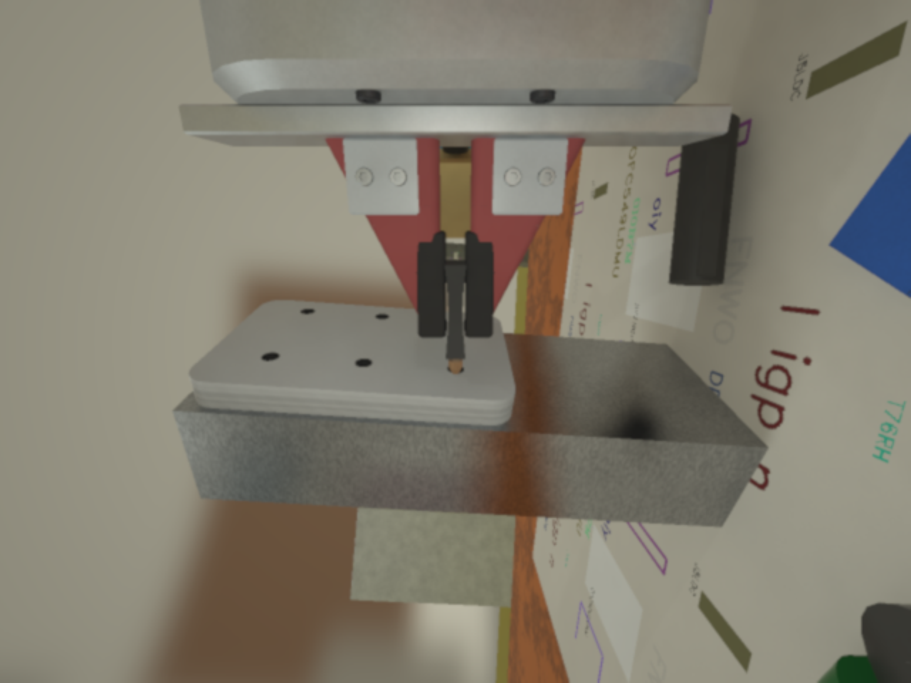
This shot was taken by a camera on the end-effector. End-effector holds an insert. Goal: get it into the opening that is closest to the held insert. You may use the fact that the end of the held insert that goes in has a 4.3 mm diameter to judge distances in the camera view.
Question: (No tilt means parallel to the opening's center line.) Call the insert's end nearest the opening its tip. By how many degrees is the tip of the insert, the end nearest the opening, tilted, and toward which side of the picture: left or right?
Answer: 5° to the right
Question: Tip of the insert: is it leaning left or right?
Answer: Right.
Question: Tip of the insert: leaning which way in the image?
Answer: Right
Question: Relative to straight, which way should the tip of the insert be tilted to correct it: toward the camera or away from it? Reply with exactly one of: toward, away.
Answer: away
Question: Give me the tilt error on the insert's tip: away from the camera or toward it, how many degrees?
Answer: Toward the camera, 9°
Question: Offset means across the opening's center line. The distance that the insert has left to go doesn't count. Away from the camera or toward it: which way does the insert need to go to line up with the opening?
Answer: away
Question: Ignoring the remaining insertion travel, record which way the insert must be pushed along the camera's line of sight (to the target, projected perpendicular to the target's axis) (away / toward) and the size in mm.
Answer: Away, 3.4 mm
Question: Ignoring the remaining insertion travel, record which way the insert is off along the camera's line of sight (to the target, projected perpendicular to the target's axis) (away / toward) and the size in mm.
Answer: Toward, 3.4 mm
